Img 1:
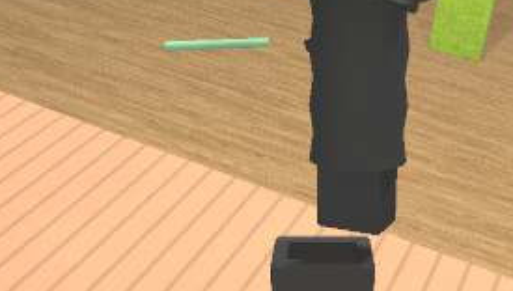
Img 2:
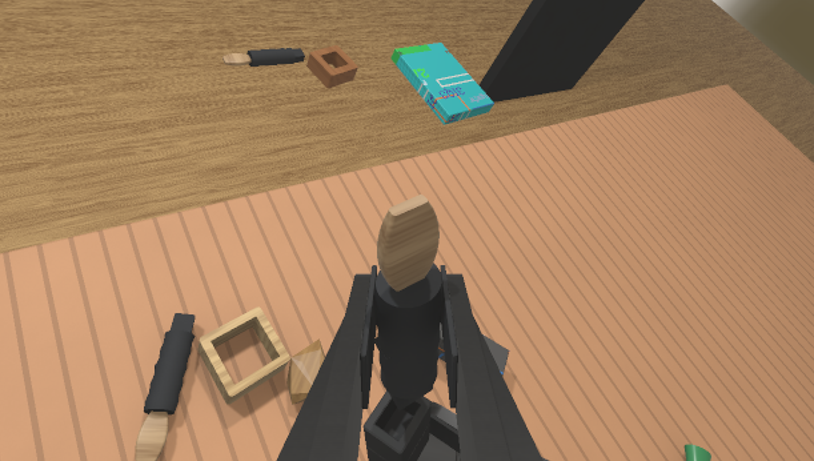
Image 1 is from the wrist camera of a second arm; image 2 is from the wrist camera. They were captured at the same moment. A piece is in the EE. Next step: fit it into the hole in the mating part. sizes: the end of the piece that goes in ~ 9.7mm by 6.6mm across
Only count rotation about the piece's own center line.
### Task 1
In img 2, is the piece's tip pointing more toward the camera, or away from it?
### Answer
Away

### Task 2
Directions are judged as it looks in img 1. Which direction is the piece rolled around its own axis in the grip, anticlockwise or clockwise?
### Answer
Anticlockwise
